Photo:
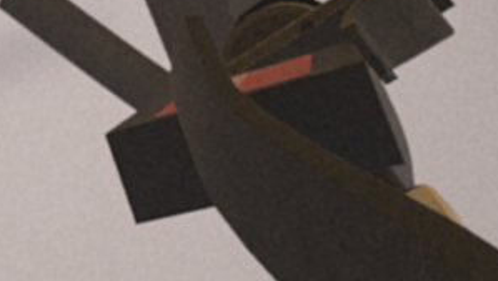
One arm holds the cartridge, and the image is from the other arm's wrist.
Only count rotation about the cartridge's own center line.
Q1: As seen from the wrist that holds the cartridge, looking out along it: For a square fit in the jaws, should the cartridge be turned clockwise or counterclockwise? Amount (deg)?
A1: 15.9° clockwise
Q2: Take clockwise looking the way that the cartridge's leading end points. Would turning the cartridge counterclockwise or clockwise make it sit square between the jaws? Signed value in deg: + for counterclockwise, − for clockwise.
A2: -15.9
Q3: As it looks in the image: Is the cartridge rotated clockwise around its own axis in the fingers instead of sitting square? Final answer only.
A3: yes
